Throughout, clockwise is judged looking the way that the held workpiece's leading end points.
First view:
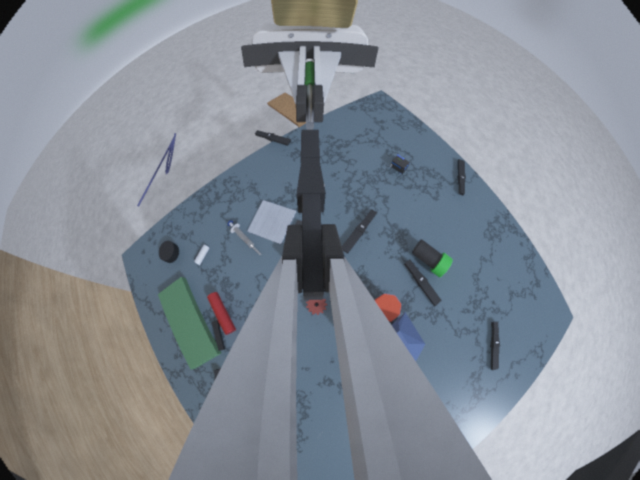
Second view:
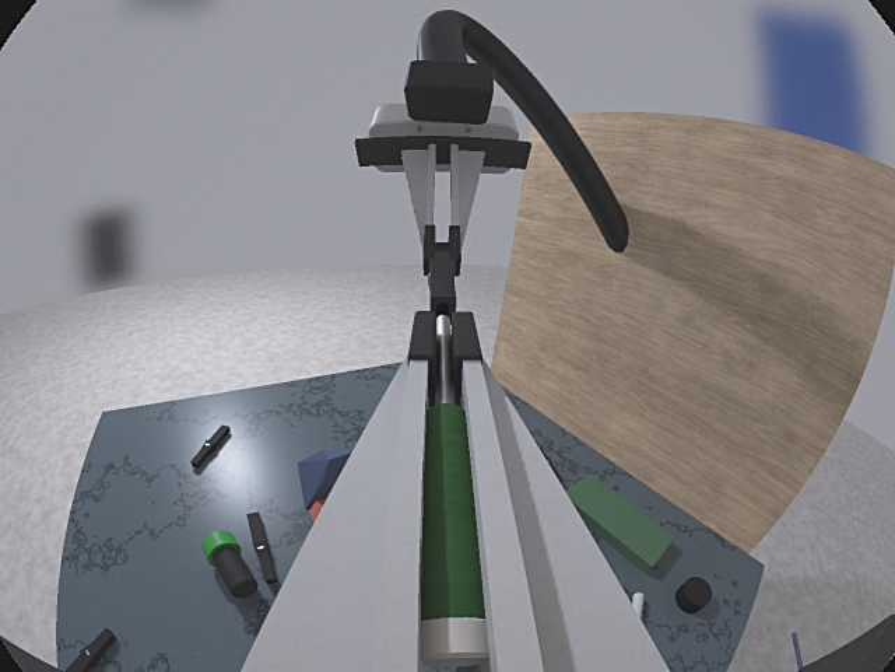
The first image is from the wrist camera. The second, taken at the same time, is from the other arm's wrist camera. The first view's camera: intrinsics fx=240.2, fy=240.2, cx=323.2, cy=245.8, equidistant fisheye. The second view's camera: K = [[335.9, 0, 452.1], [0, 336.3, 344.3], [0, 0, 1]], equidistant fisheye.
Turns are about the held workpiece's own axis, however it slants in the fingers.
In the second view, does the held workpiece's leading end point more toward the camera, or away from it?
Toward
